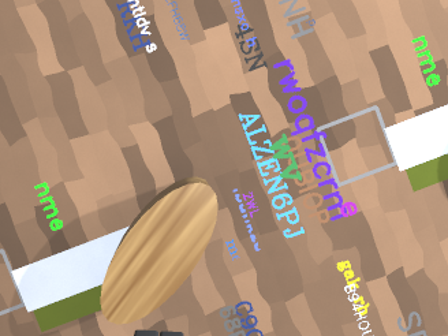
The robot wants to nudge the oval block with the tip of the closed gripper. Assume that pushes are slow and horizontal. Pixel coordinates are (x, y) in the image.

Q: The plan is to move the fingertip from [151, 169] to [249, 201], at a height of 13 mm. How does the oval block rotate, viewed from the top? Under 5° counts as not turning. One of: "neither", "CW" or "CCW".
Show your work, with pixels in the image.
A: In the image, it goes mostly right.
The center of mass is at [159, 246].
The push's line passes above the center of mass.
Pushing right, above the center of mass, turns it clockwise.
Answer: CW
